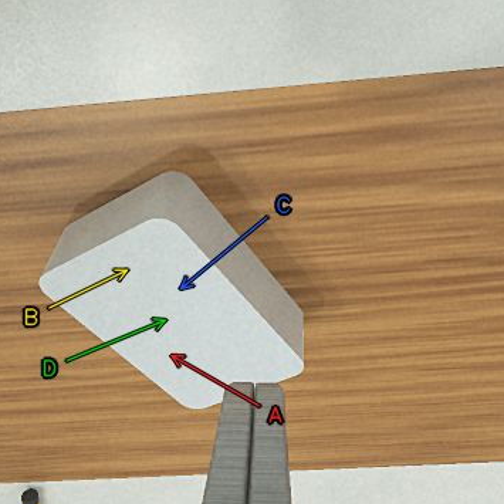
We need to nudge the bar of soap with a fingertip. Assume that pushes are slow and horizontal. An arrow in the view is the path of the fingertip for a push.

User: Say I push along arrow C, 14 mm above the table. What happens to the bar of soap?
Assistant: It slides, and turns counterclockwise by about 15° (seen from above).
